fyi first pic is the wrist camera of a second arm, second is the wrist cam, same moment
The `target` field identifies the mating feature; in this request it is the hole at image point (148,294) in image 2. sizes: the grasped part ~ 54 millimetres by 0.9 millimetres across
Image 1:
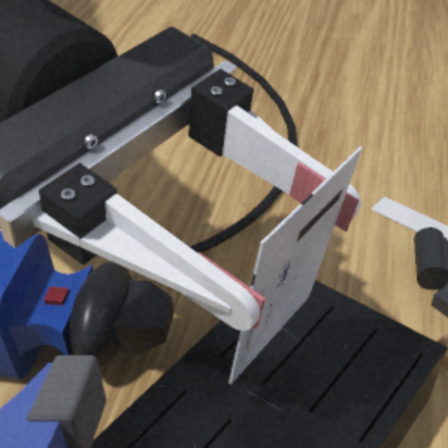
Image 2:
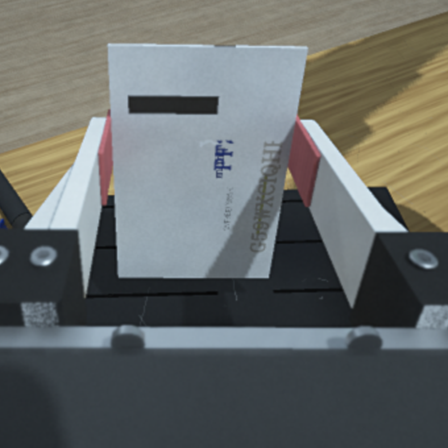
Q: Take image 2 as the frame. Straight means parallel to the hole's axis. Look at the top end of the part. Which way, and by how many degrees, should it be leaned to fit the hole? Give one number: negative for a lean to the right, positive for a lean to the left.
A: +4°
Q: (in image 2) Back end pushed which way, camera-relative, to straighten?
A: Toward the camera.
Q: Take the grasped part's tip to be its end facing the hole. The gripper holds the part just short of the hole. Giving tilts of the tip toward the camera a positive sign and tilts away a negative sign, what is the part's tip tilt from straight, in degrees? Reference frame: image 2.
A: +11°
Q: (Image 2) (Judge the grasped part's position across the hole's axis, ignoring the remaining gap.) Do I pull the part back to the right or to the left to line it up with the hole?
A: left
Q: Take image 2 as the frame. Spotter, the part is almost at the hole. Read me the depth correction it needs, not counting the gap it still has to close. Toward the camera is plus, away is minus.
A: -5 mm
